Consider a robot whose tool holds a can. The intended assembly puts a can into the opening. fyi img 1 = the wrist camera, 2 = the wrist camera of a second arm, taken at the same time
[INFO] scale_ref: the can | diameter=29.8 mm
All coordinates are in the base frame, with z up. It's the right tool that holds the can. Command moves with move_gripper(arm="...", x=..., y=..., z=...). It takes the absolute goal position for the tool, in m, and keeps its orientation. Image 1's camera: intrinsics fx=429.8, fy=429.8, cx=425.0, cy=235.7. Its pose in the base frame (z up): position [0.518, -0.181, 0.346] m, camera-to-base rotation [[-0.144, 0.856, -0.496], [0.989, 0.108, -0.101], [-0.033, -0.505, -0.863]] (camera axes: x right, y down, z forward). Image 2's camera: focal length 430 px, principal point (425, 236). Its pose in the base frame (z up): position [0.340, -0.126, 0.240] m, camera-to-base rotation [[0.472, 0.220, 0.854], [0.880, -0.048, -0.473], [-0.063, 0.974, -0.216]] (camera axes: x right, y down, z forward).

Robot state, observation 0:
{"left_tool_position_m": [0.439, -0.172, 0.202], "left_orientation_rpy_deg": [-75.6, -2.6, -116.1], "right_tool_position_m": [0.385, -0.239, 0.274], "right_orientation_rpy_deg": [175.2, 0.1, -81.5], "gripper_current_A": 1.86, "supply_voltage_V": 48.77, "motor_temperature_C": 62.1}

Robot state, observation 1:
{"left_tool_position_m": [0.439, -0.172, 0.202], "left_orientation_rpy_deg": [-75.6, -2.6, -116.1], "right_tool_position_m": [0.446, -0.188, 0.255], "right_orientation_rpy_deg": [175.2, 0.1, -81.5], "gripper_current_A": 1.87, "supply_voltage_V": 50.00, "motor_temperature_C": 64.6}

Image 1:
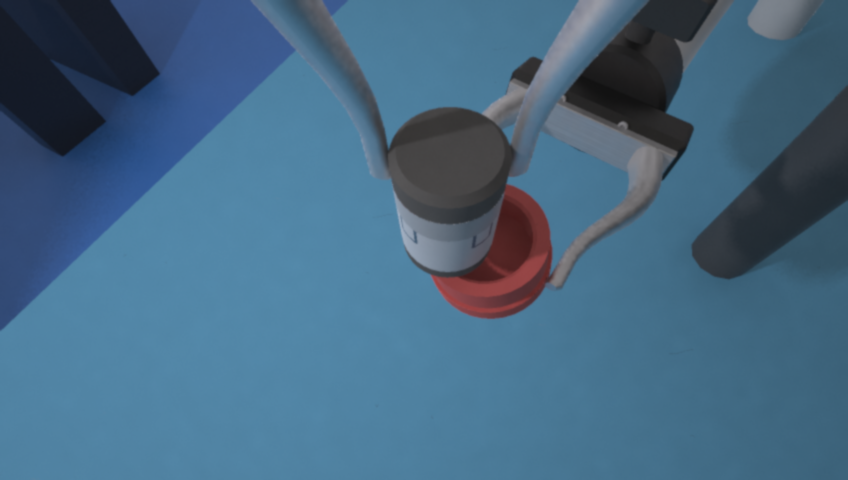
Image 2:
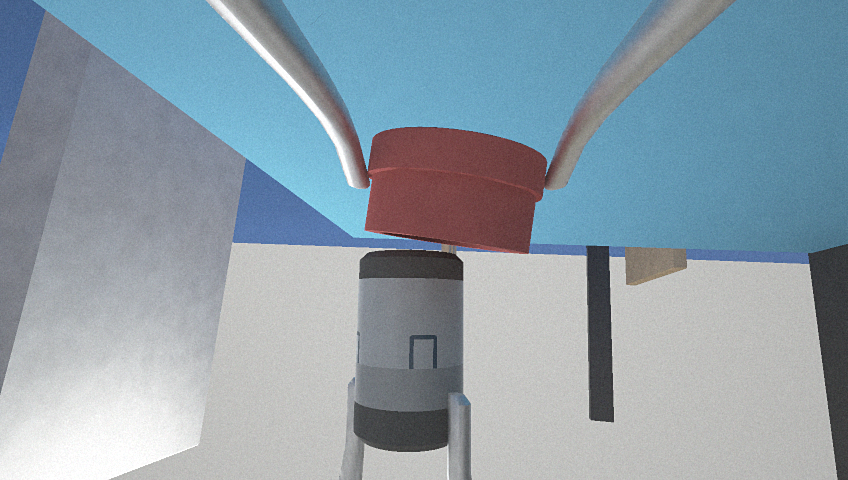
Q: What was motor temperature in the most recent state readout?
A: 64.6 C
